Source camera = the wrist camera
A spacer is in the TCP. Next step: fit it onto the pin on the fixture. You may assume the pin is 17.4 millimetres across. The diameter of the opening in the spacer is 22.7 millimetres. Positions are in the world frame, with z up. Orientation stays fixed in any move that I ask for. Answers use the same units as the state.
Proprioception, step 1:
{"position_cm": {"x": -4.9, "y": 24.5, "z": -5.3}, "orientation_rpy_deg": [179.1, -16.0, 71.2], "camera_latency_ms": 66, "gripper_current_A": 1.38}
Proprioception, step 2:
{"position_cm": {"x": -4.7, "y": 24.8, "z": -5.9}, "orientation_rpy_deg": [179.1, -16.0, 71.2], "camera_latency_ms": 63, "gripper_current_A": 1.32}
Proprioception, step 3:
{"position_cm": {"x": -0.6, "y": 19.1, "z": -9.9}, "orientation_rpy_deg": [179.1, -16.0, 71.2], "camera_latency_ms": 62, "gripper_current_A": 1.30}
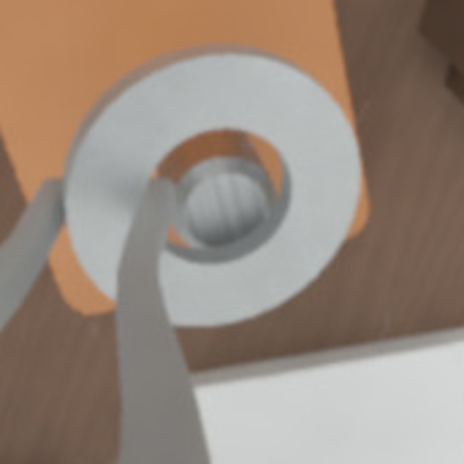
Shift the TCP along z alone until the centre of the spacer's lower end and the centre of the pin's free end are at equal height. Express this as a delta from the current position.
{"x": 0.0, "y": 0.0, "z": -0.2}

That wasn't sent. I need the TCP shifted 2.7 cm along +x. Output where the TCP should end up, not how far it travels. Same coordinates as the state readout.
{"x": 2.1, "y": 19.1, "z": -9.9}
